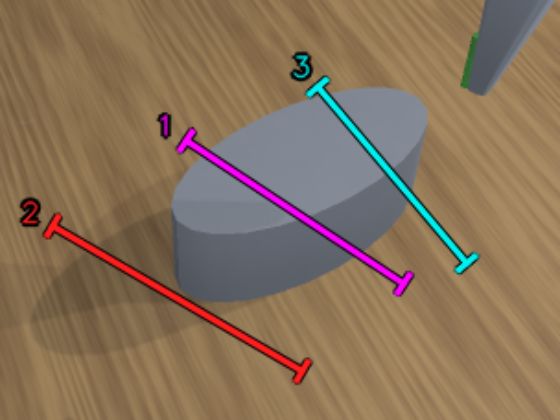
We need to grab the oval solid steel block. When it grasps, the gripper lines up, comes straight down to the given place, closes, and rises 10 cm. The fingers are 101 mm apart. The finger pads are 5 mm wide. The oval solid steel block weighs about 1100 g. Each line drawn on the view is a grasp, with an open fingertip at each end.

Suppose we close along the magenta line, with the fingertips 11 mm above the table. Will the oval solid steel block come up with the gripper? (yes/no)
yes
